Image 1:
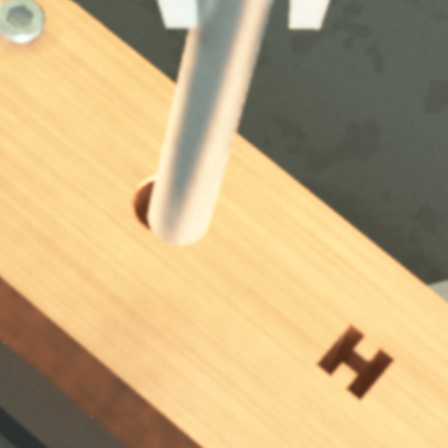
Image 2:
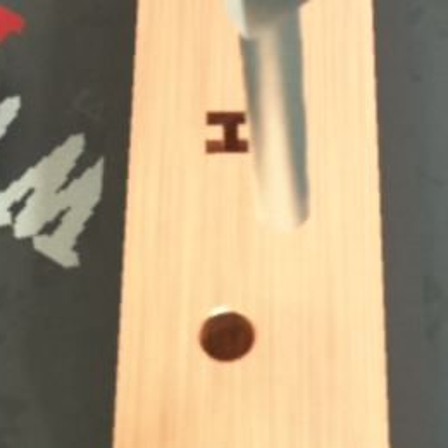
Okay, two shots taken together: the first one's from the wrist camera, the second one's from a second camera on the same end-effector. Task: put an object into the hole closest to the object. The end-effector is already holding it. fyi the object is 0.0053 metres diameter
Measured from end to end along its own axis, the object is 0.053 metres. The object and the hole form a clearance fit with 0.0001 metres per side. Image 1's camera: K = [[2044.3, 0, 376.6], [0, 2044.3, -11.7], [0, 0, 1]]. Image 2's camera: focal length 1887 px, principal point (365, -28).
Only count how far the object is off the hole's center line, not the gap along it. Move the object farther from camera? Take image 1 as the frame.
Yes
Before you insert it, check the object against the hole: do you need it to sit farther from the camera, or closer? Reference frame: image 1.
Farther
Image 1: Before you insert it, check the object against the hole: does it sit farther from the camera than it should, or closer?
Closer
